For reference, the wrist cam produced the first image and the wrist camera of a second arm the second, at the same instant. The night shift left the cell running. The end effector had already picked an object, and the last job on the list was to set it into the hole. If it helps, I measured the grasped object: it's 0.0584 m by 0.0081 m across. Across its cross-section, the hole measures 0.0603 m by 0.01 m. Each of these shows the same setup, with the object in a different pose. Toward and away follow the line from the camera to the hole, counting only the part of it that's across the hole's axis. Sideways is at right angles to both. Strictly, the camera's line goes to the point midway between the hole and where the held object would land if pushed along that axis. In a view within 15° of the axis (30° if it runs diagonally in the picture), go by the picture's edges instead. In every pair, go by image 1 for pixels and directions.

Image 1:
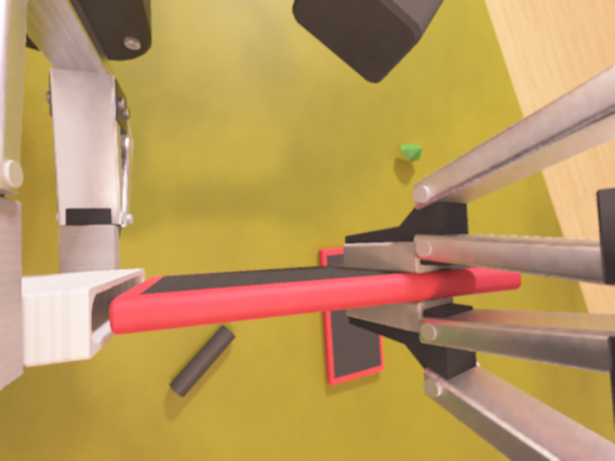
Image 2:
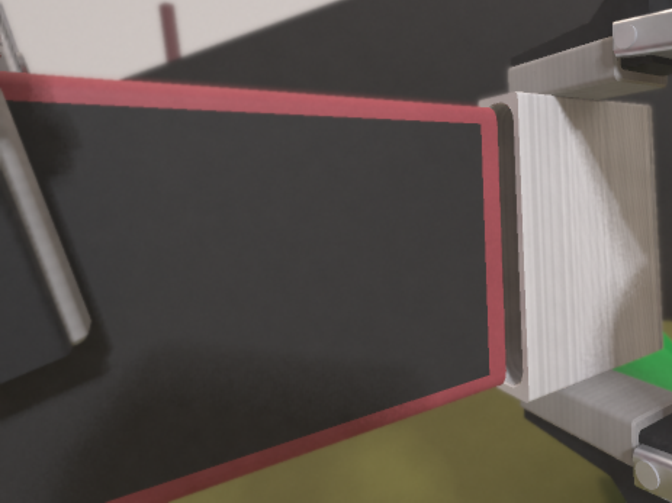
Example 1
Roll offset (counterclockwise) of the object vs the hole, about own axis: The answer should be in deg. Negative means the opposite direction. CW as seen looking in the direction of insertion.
0
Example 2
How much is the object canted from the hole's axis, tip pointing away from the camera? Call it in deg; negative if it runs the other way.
0
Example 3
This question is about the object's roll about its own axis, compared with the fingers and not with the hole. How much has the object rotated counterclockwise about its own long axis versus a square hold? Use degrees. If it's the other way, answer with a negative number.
0
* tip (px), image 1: (136, 298)
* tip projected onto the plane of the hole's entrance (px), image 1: (125, 299)
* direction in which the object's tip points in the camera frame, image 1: [-0.95, 0.03, -0.31]

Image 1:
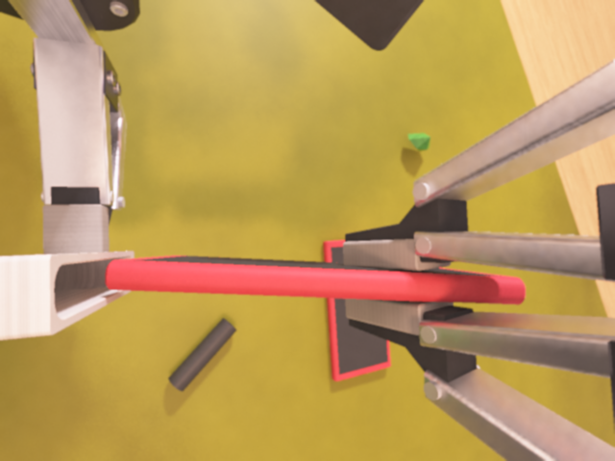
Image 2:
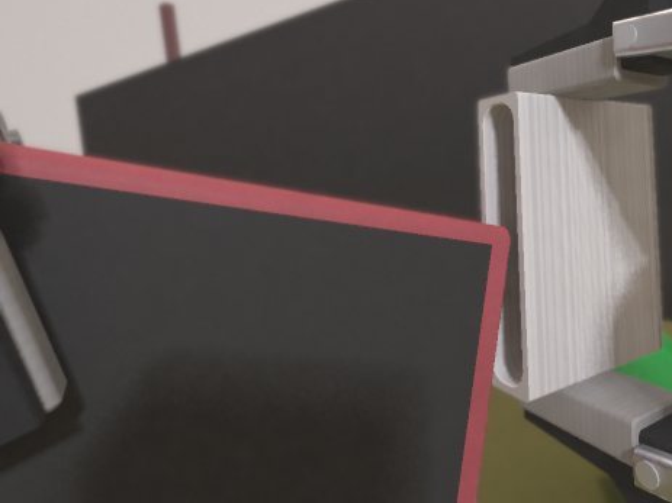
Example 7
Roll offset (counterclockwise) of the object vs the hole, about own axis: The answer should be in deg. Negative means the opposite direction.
0
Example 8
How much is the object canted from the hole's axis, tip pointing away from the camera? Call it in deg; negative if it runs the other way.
12
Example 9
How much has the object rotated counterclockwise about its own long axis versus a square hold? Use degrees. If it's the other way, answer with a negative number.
-1
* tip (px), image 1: (149, 268)
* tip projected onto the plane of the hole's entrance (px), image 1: (129, 269)
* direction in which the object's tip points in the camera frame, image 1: [-1.00, -0.05, -0.08]

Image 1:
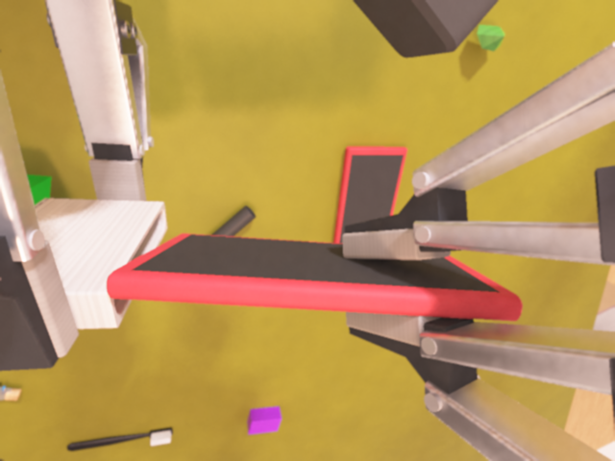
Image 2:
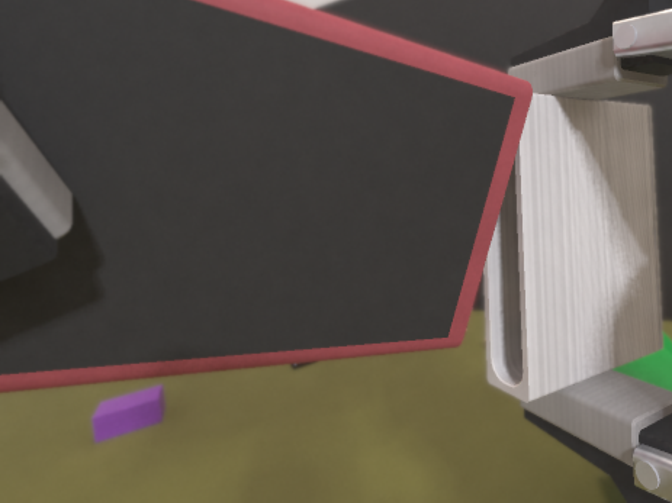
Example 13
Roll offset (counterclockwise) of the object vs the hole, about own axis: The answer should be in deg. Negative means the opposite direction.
-17
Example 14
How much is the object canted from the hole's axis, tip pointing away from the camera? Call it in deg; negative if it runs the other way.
8
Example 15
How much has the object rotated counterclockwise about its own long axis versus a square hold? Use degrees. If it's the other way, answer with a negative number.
13
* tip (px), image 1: (153, 258)
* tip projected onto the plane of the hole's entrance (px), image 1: (140, 258)
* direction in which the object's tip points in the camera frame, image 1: [-1.00, -0.06, -0.03]

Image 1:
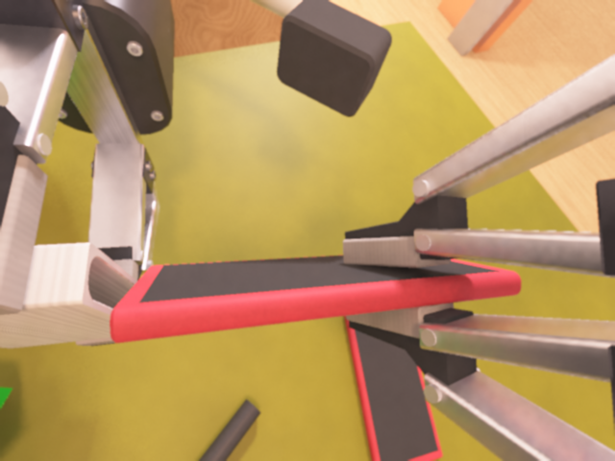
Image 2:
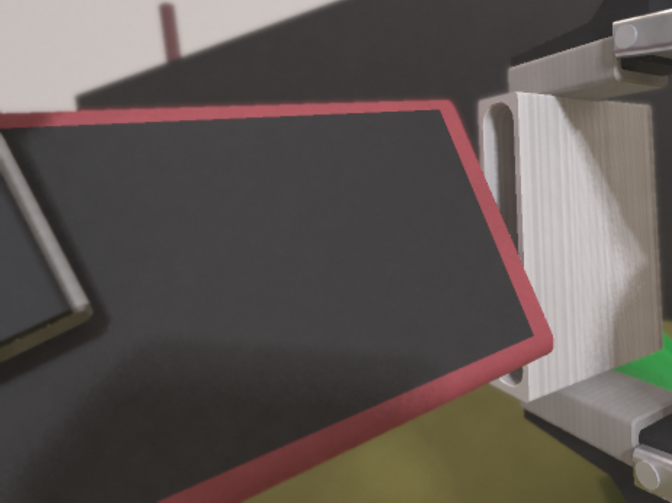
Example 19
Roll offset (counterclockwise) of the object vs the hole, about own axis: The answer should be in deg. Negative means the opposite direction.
27
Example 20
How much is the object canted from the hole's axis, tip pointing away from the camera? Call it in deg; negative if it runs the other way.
-6
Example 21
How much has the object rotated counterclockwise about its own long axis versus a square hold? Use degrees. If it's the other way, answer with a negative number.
7
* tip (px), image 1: (136, 294)
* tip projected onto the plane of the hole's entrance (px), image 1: (125, 295)
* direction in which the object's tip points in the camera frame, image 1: [-0.95, 0.03, -0.31]

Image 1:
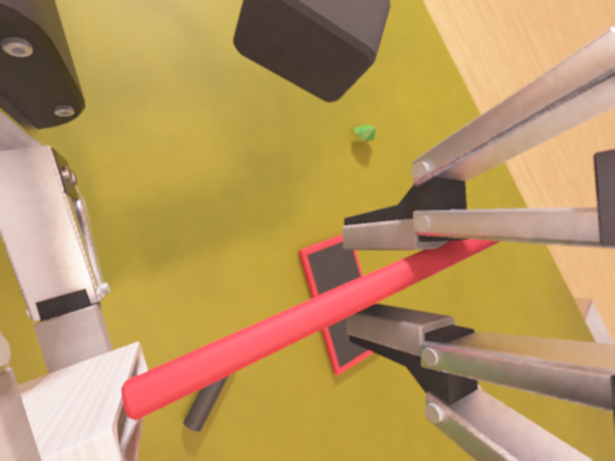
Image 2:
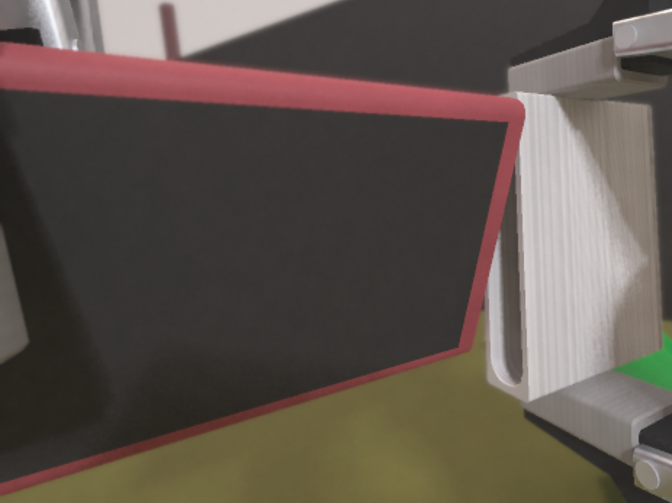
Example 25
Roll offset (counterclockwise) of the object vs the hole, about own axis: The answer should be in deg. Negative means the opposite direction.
-21
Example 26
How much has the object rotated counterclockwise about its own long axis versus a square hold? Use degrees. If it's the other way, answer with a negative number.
-22
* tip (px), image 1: (148, 396)
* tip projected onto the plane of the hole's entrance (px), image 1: (136, 401)
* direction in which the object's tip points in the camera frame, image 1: [-0.87, 0.29, -0.40]

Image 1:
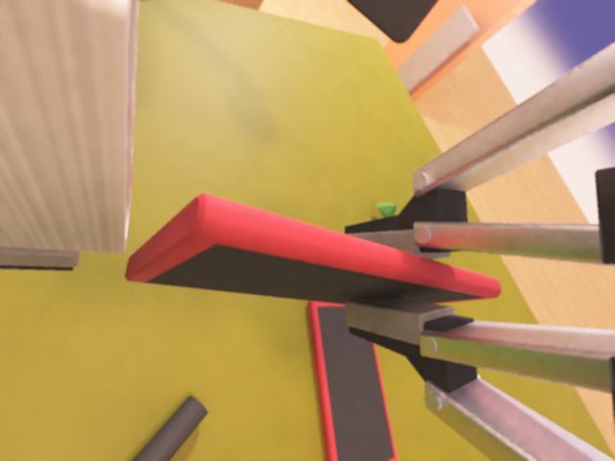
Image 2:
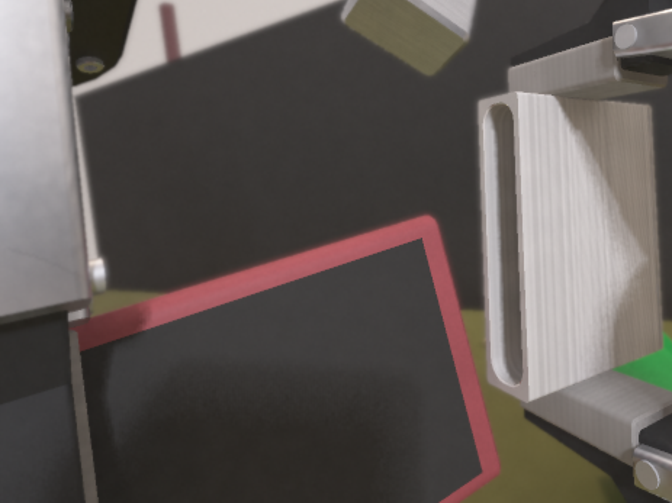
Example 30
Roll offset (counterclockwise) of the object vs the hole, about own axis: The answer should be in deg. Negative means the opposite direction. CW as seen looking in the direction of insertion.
7
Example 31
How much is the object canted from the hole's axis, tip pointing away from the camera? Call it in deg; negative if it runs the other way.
-9
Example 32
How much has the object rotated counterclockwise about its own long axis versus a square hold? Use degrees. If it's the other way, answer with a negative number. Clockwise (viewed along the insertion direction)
-12
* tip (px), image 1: (151, 247)
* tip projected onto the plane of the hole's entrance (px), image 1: (123, 245)
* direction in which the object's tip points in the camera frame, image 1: [-0.78, -0.21, -0.59]
